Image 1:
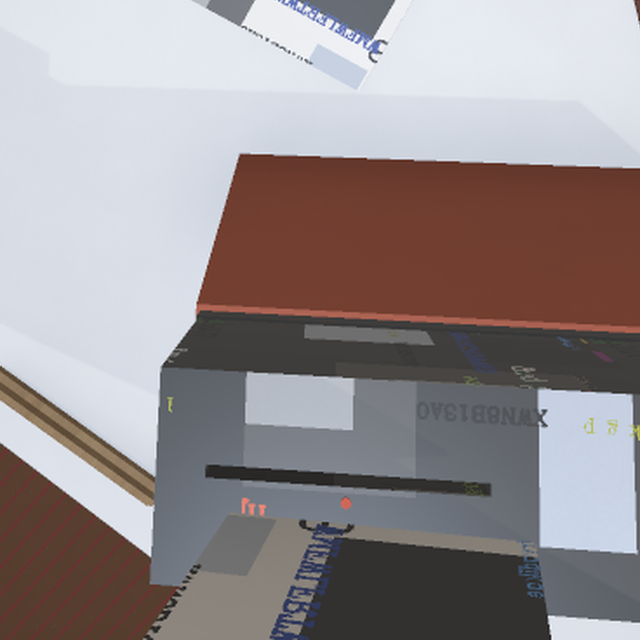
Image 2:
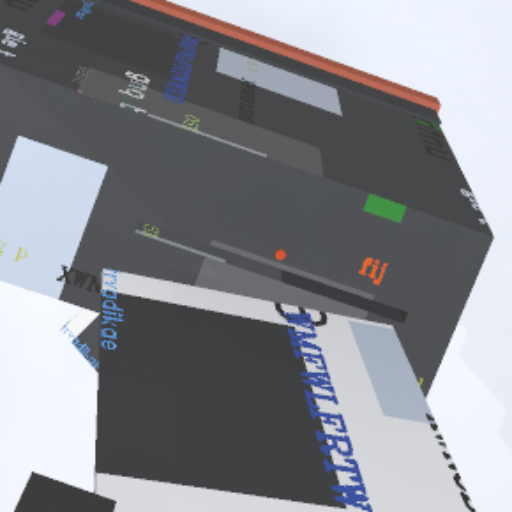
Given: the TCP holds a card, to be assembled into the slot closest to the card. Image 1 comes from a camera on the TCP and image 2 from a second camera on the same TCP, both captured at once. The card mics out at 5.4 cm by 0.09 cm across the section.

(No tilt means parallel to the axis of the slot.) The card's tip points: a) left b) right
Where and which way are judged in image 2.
a

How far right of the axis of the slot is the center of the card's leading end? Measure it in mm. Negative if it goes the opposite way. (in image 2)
-3.8

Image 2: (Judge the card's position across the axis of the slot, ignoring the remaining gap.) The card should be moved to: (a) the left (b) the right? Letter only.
b

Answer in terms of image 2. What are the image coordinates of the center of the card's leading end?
(252, 299)

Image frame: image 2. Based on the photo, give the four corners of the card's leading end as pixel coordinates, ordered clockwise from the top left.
(111, 269), (385, 323), (383, 328), (109, 273)

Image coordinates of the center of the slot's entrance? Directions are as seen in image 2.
(273, 272)

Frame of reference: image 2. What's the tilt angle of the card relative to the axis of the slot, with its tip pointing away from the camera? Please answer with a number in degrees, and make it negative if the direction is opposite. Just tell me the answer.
-2.9

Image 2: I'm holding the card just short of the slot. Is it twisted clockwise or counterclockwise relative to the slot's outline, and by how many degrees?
Counterclockwise, 2.1 degrees.

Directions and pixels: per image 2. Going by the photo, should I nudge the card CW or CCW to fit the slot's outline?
Nudge it 2.1° CW.

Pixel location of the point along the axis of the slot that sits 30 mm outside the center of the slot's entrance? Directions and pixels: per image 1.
(351, 546)

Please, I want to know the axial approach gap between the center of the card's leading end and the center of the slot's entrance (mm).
15.5

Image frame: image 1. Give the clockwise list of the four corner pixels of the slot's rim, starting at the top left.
(205, 464), (490, 483), (491, 497), (205, 477)

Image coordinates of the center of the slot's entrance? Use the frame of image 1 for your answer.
(346, 480)

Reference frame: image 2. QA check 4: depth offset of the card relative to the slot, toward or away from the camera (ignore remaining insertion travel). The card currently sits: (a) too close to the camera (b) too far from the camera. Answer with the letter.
a

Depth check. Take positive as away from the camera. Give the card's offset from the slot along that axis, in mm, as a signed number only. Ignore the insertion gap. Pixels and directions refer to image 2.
-4.2

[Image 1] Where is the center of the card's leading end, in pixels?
(376, 529)

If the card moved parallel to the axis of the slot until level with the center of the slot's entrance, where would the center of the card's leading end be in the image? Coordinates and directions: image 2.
(253, 252)

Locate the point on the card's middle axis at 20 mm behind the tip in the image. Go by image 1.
(363, 580)

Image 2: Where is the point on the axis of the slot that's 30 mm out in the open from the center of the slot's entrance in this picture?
(274, 376)

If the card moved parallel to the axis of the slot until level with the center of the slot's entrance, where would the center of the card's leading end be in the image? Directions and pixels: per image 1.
(371, 496)

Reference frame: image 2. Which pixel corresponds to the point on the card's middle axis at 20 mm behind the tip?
(270, 380)
